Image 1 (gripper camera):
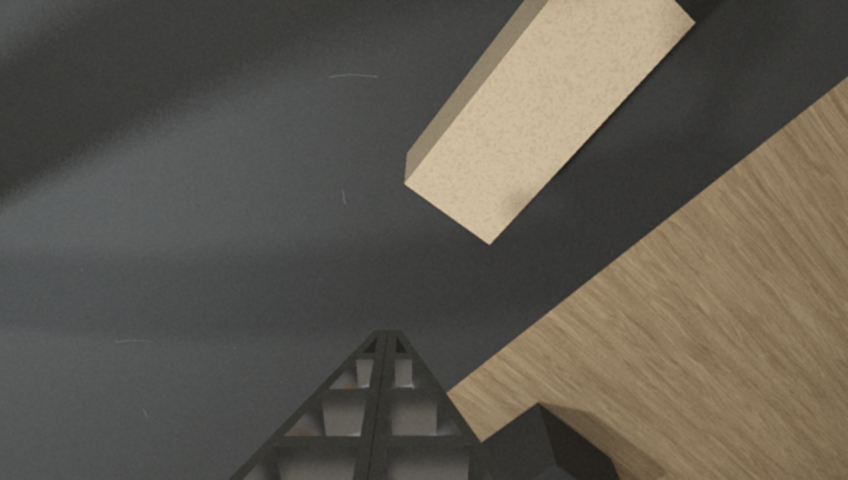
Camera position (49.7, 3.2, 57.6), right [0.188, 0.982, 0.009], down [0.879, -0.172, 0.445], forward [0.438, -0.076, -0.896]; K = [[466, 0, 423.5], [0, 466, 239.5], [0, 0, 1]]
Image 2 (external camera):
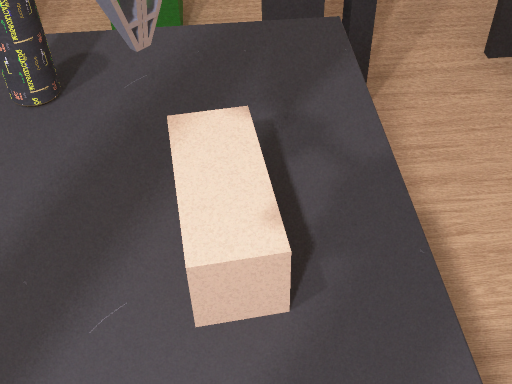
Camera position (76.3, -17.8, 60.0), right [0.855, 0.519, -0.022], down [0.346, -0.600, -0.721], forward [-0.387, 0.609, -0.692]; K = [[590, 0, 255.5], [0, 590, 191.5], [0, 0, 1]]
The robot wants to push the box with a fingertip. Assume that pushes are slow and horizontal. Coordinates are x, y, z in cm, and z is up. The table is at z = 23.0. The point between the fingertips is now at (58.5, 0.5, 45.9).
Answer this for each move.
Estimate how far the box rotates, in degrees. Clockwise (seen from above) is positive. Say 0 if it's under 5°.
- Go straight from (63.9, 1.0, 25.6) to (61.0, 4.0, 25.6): 0
